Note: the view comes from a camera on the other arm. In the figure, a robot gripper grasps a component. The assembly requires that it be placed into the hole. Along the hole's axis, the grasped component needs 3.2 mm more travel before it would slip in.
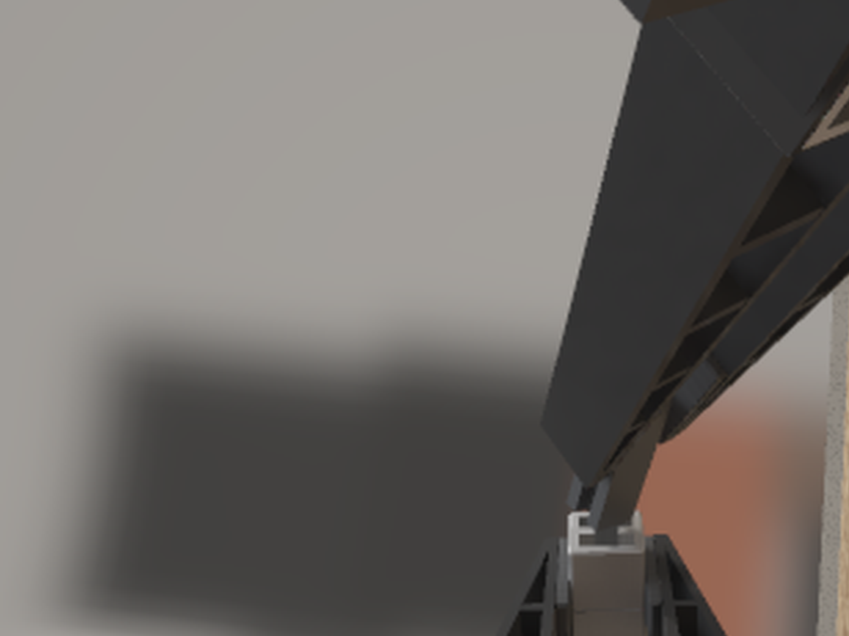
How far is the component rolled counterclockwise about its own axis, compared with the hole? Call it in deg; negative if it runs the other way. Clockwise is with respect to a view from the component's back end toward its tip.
39
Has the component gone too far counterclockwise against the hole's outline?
Yes
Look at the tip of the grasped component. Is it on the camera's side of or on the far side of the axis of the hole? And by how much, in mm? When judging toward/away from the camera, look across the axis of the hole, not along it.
far side, 1.2 mm
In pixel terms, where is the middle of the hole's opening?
(606, 530)
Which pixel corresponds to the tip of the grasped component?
(598, 512)
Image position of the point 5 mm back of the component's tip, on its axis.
(605, 490)
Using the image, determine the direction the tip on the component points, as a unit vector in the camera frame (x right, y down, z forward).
[-0.23, 0.83, 0.51]
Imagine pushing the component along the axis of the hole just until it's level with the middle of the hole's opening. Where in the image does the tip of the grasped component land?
(599, 527)
